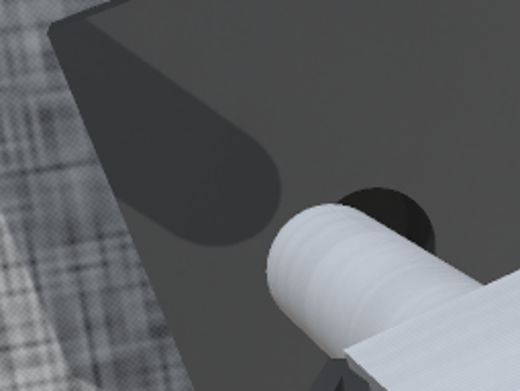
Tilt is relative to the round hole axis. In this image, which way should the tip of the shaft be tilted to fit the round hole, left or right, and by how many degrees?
Right, 8 degrees
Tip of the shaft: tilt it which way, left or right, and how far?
8° to the right
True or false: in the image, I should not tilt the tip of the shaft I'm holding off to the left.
True
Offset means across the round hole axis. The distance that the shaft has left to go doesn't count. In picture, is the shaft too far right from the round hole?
No
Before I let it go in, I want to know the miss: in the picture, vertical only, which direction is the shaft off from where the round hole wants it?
Up
